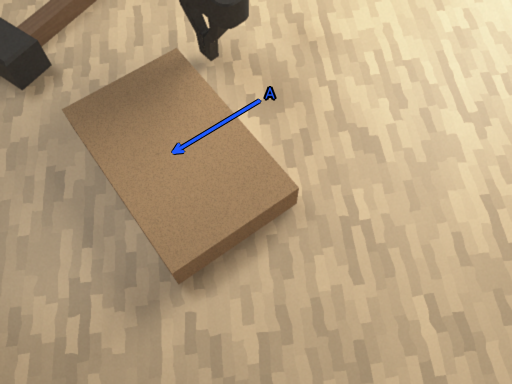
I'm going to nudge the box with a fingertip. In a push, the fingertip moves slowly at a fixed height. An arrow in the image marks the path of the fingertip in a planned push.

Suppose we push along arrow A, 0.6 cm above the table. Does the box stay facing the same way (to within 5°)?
No
